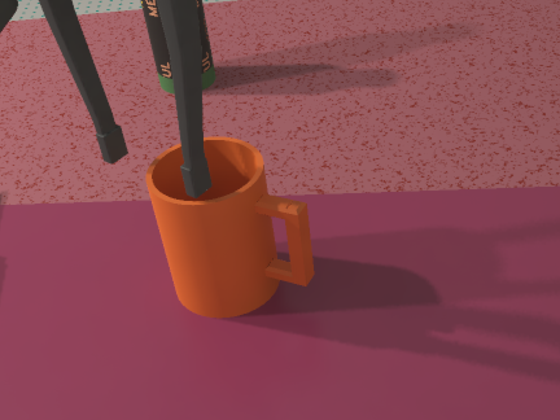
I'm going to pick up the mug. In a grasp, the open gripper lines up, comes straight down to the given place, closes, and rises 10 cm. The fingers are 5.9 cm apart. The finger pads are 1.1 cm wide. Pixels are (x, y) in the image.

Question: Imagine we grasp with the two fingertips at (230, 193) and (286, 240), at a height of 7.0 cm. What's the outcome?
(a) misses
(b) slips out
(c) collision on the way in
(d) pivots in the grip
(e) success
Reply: e
